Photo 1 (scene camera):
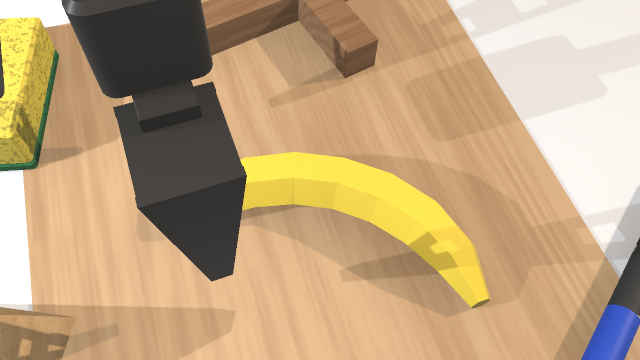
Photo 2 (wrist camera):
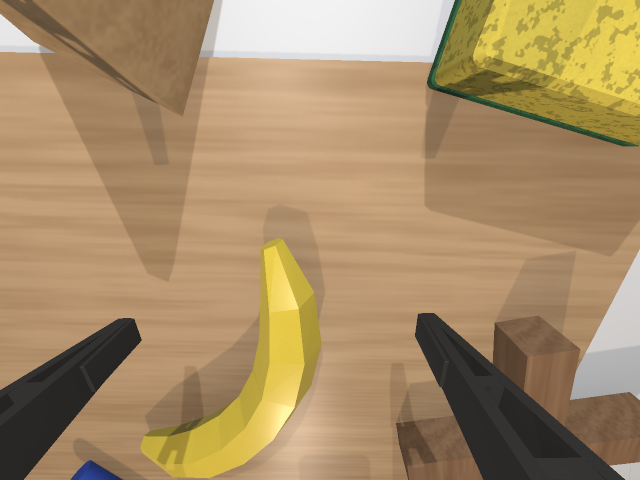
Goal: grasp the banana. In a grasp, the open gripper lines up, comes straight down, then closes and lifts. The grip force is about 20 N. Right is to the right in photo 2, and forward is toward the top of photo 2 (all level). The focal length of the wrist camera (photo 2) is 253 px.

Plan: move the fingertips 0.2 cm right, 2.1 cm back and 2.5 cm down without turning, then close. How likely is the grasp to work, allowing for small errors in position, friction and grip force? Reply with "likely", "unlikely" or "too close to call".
too close to call

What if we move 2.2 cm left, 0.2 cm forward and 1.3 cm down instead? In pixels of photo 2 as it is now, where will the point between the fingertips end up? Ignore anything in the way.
(226, 300)

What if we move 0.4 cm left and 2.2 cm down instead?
(276, 292)
